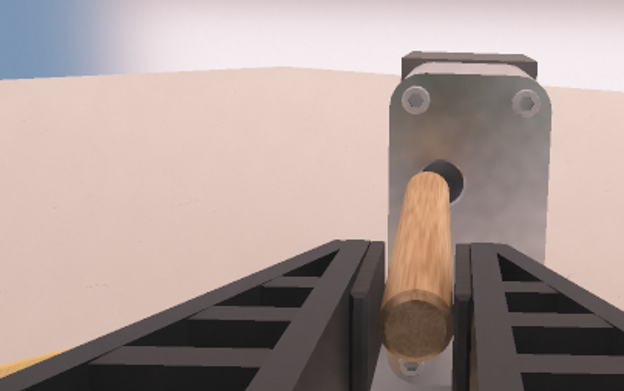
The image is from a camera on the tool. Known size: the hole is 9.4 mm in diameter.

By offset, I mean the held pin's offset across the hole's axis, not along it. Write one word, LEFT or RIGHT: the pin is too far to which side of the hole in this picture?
LEFT
